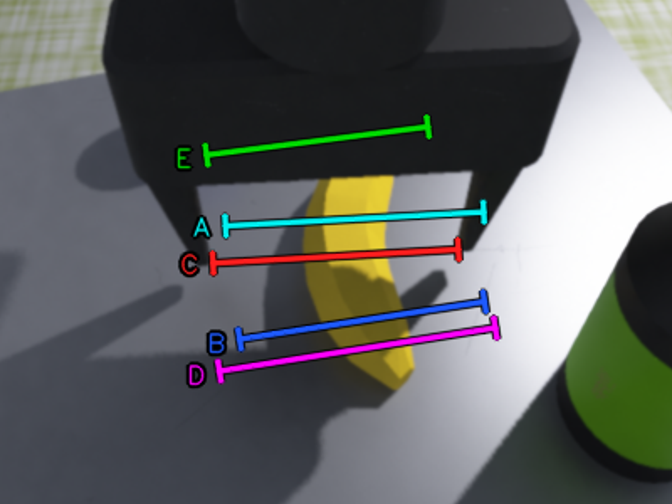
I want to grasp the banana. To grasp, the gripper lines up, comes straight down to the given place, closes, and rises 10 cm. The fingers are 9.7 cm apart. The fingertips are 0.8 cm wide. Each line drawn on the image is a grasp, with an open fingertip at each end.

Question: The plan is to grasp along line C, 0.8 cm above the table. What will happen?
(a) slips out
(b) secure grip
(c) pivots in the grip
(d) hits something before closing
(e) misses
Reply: b
